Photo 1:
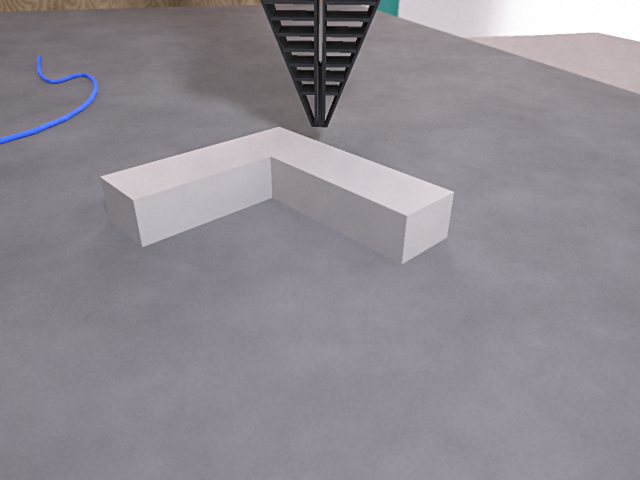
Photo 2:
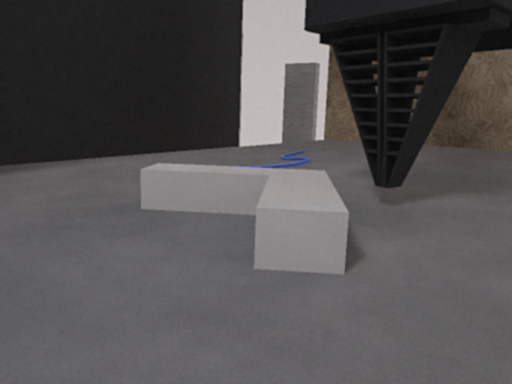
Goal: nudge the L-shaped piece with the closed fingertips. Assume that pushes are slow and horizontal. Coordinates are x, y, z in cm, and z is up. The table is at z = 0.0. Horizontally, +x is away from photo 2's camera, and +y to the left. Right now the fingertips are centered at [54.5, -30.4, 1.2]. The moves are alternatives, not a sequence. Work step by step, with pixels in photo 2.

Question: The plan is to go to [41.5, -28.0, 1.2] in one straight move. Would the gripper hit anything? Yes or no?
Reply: Path of the gripper's tip: [388, 186] to [442, 262]
Height above the table: 1.2 cm to 1.2 cm
Nothing is in the way.
Answer: No

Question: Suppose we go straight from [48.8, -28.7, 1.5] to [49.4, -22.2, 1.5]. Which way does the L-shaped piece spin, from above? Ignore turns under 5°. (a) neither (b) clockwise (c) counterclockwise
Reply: Center of mass: [260, 198]
Path: [389, 200] to [238, 193]
Looking along the push, its line passes 1.2 cm left of the center of mass.
Pushing on the left turns it clockwise.
Answer: b

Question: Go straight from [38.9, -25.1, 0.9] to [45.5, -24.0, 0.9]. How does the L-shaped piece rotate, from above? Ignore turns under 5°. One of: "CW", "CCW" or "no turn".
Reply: Center of mass: [260, 198]
Path: [358, 314] to [284, 230]
Looking along the push, its line passes 0.1 cm left of the center of mass.
That leaves almost no lever to turn it.
Answer: no turn
